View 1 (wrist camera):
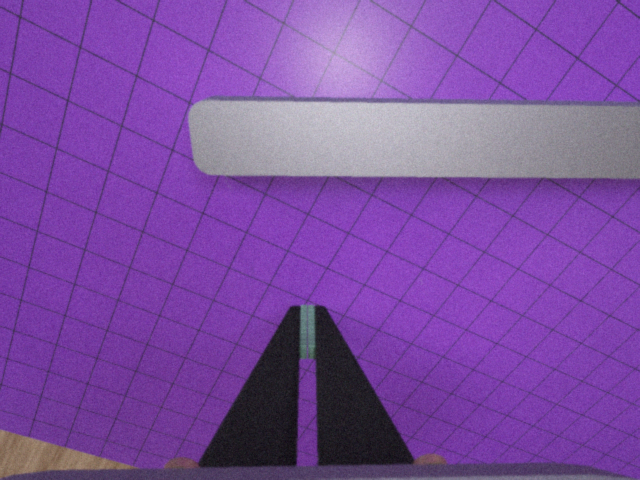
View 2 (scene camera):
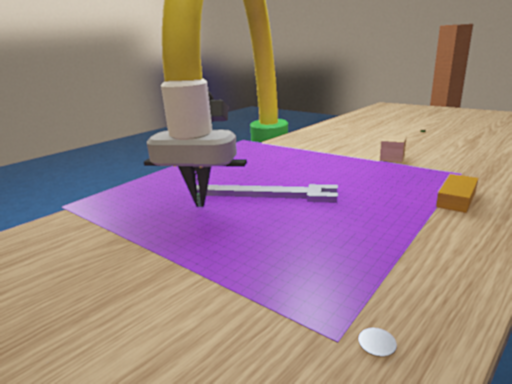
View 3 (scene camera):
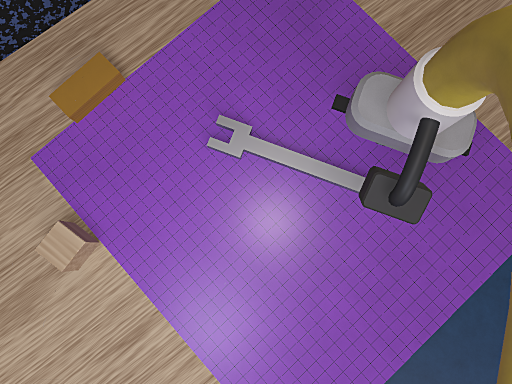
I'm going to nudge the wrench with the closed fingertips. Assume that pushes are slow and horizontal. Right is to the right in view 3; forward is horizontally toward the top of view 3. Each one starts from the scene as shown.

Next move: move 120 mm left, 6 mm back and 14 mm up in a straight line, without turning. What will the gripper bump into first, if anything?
Nothing

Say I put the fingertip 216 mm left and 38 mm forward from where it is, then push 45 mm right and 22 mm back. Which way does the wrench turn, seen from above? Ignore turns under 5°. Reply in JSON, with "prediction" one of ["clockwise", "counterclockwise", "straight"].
{"prediction": "straight"}

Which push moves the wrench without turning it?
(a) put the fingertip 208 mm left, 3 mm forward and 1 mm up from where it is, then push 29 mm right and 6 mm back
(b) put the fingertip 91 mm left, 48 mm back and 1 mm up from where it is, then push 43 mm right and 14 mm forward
(a)

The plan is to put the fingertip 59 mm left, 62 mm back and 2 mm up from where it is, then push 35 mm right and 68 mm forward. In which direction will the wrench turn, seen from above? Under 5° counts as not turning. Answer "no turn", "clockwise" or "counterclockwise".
counterclockwise

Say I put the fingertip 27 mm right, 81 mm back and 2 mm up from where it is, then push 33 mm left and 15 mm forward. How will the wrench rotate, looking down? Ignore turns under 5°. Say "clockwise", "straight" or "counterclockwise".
straight

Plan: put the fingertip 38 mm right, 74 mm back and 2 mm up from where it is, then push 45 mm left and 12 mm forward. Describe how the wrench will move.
It slides along with almost no turn.

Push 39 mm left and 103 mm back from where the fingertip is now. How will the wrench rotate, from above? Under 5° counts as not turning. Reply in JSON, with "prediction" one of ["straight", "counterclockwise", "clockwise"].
{"prediction": "clockwise"}

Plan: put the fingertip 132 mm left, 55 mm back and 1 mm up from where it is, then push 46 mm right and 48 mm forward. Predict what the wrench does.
It slides along with almost no turn.

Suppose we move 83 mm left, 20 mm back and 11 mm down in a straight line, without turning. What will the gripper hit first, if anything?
The table

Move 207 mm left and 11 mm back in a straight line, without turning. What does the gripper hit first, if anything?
The wrench
